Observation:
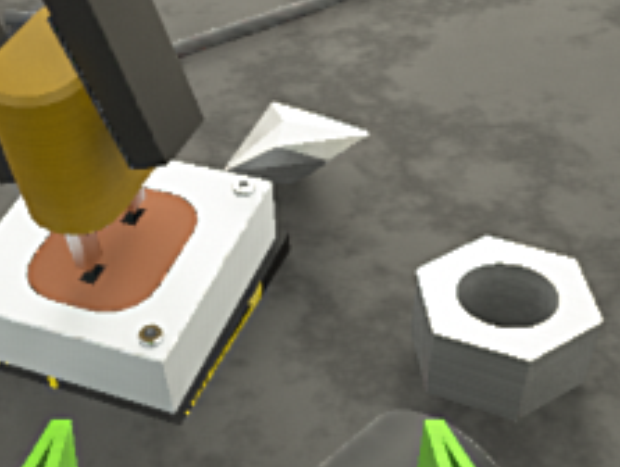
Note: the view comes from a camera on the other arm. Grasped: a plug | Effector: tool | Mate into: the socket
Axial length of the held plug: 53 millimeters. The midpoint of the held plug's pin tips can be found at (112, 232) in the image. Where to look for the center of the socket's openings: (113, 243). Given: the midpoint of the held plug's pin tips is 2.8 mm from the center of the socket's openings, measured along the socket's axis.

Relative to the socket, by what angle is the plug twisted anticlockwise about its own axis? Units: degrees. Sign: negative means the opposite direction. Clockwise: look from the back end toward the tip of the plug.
-2.5

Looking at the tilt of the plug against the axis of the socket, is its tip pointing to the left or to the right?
Right

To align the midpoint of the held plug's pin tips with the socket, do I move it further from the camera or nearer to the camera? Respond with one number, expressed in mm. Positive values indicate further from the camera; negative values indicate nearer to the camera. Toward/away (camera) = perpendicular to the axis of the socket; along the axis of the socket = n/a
-0.9

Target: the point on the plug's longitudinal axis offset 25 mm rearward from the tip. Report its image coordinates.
(88, 153)

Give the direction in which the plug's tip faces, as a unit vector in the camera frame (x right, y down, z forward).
[0.12, 0.60, 0.79]

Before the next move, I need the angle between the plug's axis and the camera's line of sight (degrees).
48.9°

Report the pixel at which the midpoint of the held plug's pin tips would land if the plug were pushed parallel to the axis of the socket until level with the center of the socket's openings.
(115, 241)

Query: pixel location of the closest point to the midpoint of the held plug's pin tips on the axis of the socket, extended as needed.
(111, 235)
